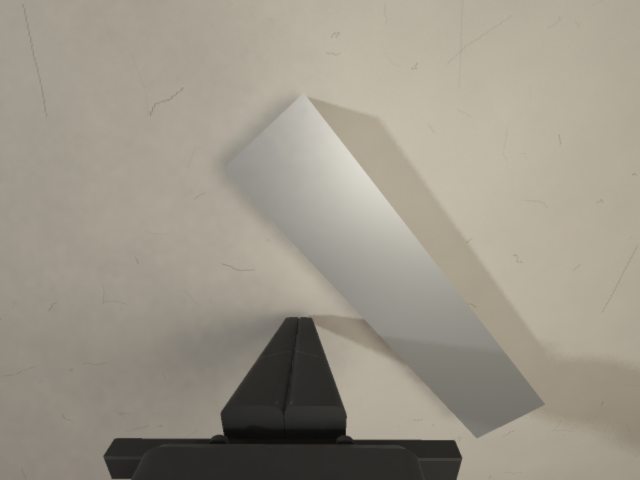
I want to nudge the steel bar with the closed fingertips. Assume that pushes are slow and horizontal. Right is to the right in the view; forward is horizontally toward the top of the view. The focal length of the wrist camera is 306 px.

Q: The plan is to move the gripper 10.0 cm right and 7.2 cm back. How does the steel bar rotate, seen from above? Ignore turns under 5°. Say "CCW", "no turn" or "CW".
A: no turn
